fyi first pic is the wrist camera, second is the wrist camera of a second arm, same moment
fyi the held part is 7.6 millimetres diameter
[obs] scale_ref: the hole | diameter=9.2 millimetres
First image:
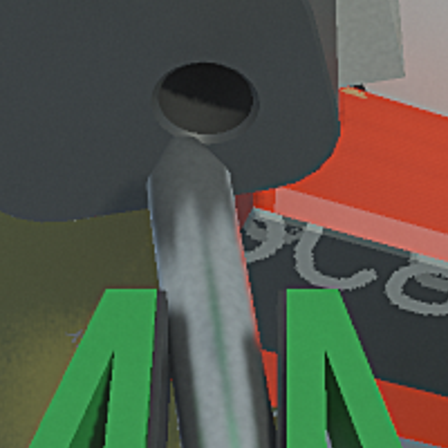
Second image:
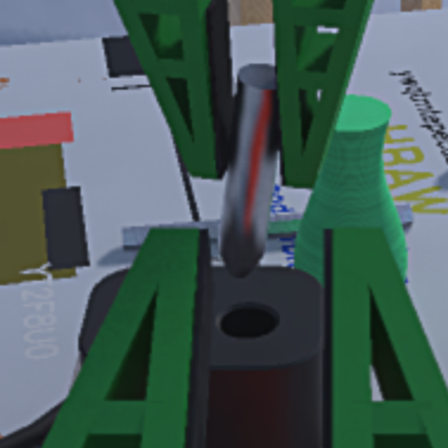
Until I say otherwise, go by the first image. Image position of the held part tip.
(183, 148)
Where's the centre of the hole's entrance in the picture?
(205, 104)
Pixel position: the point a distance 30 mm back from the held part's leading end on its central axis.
(224, 414)
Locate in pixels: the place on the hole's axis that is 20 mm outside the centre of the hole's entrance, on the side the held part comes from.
(197, 254)
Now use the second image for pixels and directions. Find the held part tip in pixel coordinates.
(238, 271)
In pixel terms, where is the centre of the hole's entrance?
(247, 320)
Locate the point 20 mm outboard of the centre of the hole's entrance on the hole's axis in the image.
(243, 213)
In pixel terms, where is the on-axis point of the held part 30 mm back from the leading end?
(258, 114)
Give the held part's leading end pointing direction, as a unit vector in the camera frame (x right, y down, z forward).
[-0.13, 0.82, 0.55]
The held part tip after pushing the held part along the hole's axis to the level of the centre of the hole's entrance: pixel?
(240, 313)
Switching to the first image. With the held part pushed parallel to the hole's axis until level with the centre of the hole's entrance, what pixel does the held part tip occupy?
(186, 91)
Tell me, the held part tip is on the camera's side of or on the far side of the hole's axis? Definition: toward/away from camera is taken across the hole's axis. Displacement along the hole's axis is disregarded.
camera's side
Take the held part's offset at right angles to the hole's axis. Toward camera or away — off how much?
1 mm toward the camera.
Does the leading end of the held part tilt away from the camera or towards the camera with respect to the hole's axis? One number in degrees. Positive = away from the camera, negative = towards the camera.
-2.3
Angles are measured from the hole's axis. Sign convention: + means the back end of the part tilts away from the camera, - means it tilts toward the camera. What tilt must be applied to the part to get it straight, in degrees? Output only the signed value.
-2.3
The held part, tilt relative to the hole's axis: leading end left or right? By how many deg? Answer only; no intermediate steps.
left, 9.1 degrees
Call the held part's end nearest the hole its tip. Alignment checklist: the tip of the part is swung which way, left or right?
left
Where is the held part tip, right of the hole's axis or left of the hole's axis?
left
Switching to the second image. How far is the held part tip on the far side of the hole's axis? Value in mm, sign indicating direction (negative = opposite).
+2
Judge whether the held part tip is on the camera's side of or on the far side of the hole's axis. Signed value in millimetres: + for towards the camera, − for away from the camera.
-2
